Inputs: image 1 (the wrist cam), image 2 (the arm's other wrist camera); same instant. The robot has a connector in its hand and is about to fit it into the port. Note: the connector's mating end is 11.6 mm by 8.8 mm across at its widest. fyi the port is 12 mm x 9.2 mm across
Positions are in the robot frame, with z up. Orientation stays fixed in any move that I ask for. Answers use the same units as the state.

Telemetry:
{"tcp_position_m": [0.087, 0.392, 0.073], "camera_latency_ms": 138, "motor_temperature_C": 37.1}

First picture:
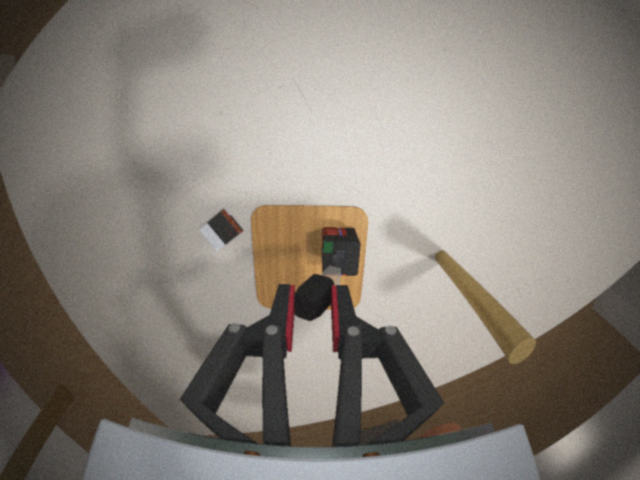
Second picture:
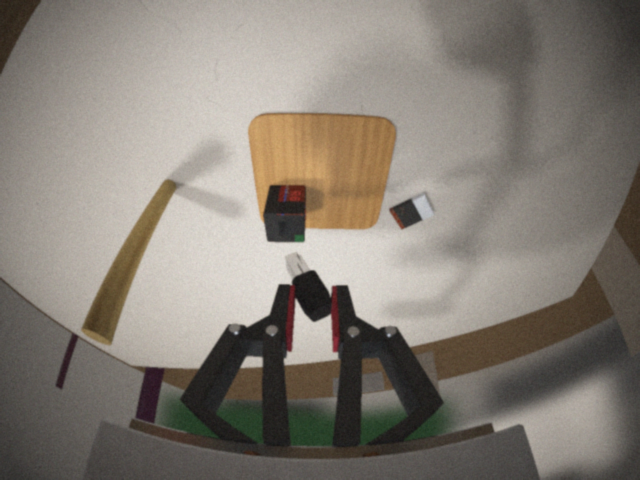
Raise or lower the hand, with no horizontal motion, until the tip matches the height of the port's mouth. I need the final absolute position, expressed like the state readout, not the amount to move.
[0.087, 0.392, 0.050]
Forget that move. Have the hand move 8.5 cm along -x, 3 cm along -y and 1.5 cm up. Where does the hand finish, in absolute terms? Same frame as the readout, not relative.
[0.002, 0.362, 0.088]
